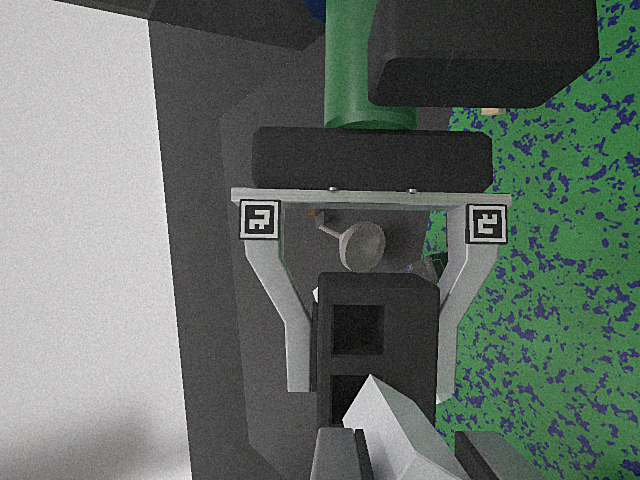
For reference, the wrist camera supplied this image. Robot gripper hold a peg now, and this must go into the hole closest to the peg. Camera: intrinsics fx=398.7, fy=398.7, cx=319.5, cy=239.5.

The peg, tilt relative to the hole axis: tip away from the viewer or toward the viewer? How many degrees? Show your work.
If it were straight, the peg would be seen about 28° from end-on
It's seen about 24° from end-on
Its tail end leans 28 - 24 = 4° toward the viewer, so its tip points away from the viewer
Answer: Away, 4 degrees
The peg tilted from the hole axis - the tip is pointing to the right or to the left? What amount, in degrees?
Left, 3 degrees
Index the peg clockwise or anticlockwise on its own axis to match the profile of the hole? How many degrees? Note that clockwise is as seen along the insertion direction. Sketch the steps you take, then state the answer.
Across its tip, its midline runs from [365, 431] to [390, 388]
Matched to the hole, that would run from [377, 434] to [378, 384]
So it's rolled about 31° clockwise
Answer: Anticlockwise, 31 degrees
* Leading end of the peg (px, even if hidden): [378, 409]
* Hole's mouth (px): [357, 400]
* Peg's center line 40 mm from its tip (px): [409, 472]
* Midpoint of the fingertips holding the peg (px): [408, 466]
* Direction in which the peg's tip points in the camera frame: [-0.05, 0.03, 1.00]
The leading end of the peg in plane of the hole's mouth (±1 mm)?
No
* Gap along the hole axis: 9.0 mm
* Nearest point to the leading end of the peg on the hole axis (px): [360, 412]
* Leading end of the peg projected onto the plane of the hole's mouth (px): [374, 398]
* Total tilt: 5 degrees
